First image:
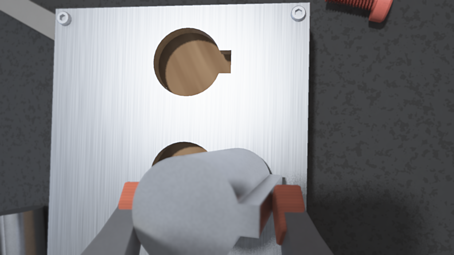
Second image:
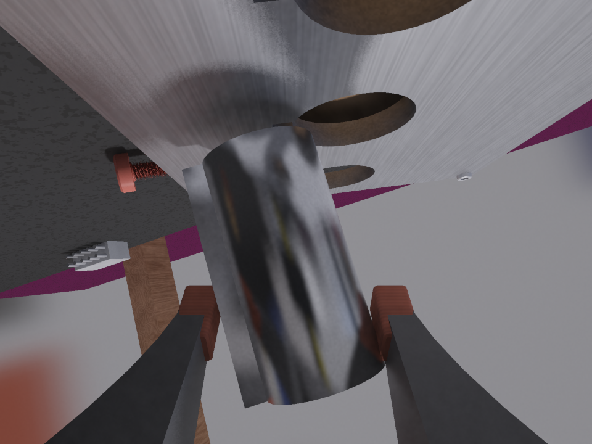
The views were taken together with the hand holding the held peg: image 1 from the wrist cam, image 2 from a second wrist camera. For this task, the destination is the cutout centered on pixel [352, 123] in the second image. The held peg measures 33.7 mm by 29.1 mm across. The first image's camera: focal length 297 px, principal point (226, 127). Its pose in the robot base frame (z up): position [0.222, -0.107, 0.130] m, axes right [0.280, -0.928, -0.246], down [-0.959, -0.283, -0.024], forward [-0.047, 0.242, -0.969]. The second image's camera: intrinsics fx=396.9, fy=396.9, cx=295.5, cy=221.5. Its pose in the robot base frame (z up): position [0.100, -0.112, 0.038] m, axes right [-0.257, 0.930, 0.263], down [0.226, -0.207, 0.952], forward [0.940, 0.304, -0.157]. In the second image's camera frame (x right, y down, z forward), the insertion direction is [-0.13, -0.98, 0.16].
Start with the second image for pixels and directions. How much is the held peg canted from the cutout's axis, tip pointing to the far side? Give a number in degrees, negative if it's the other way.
-1
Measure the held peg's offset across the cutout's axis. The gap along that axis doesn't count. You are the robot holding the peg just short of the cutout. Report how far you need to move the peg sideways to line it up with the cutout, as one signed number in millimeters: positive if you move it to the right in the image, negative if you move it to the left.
+25 mm
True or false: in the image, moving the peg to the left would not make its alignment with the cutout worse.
False
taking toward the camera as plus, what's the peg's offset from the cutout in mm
+2 mm
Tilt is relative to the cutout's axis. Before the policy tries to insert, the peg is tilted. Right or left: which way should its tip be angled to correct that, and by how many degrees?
Right, 9 degrees
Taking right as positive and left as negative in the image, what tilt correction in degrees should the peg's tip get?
9°
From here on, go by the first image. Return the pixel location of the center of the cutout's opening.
(183, 176)
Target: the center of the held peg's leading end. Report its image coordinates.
(237, 181)
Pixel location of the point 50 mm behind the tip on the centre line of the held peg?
(194, 206)
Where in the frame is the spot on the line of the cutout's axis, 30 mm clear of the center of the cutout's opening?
(162, 188)
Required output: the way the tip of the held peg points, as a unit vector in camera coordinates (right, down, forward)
[0.27, 0.03, 0.96]
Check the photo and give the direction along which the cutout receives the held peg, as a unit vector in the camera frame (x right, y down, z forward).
[0.11, 0.02, 0.99]
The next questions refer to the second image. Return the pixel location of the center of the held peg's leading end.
(258, 153)
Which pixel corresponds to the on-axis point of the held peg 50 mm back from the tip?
(315, 346)
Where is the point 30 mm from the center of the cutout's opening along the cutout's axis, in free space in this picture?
(370, 236)
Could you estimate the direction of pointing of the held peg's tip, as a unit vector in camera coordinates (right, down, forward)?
[-0.29, -0.95, 0.15]
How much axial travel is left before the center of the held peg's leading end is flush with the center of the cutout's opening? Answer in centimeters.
0.5 cm
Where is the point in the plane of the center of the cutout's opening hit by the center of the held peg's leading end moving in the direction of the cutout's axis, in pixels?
(256, 134)
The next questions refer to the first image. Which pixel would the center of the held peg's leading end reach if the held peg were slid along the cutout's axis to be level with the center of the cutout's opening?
(238, 179)
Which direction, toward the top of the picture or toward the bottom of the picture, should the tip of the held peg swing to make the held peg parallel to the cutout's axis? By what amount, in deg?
up, 1 degree
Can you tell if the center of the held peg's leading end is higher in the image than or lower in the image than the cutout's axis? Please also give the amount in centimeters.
lower, 0.1 cm
